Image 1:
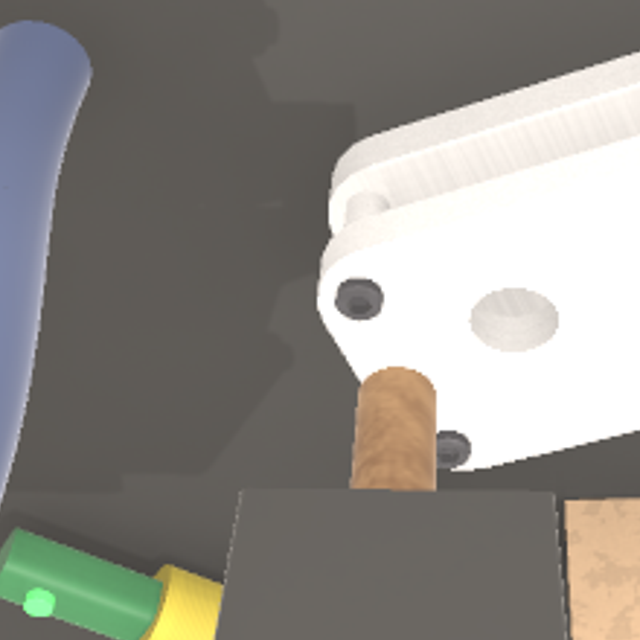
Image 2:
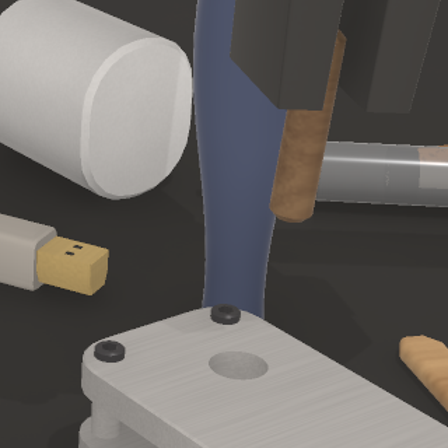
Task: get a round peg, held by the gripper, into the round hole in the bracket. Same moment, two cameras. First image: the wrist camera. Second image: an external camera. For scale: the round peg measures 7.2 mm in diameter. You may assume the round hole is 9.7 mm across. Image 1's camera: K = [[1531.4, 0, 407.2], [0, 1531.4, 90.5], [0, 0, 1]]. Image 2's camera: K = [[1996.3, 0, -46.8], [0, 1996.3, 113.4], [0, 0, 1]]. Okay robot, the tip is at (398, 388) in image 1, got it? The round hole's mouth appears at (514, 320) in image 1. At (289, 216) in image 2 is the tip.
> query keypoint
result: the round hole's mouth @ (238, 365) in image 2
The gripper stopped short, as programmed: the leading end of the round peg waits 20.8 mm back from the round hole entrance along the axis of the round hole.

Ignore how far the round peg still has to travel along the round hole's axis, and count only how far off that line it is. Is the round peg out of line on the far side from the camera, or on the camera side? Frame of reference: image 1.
On the camera side, 11.3 mm.

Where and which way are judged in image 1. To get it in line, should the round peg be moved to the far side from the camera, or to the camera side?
To the far side from the camera, 11.3 mm.

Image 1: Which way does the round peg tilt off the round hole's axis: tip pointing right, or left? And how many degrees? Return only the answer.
1 degree left

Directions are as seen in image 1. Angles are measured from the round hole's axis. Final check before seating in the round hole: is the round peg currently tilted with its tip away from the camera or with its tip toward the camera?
It is tilted with its tip 6° away from the camera.
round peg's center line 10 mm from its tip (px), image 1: (394, 465)
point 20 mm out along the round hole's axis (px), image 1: (517, 466)
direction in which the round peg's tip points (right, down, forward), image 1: [0.03, -0.50, 0.86]
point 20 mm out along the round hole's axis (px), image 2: (246, 254)
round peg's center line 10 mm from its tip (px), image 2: (300, 161)
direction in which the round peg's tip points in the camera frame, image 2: [-0.11, 0.93, 0.36]
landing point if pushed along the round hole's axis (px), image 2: (280, 327)
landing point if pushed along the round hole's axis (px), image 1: (407, 238)

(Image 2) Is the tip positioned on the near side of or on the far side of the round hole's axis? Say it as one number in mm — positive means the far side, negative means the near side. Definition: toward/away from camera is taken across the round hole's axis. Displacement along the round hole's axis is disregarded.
+14.8

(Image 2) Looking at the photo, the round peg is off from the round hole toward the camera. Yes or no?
No

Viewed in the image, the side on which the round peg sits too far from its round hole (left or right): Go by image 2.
Right
